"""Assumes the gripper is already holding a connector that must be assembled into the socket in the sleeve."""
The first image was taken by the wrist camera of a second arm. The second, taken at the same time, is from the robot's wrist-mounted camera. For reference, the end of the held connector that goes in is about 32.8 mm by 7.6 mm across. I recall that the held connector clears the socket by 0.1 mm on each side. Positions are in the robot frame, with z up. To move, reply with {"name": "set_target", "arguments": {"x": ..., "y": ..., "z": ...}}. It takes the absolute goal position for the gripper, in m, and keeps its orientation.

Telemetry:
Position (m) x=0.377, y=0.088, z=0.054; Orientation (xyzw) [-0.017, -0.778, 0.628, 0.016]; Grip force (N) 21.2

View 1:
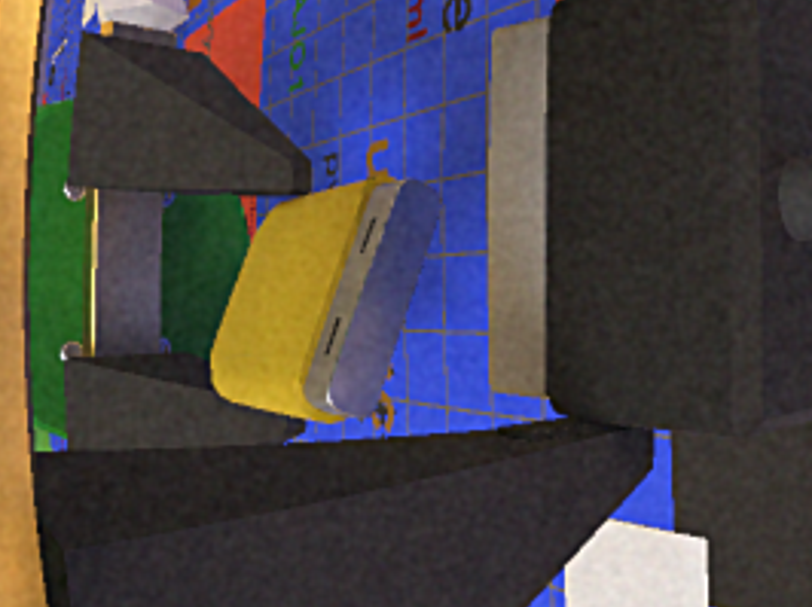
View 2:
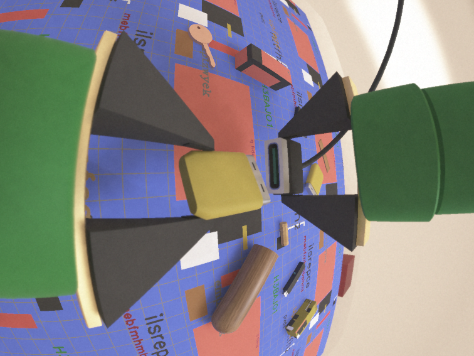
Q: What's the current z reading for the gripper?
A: 0.054 m

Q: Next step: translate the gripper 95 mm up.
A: {"name": "set_target", "arguments": {"x": 0.377, "y": 0.088, "z": 0.149}}
